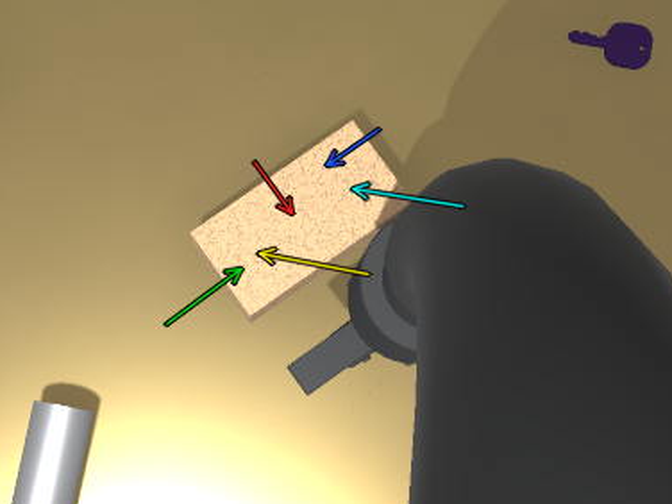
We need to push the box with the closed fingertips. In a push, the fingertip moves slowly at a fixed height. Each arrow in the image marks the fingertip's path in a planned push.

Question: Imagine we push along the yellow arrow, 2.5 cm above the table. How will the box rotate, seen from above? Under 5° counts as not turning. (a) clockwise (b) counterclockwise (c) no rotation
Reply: a
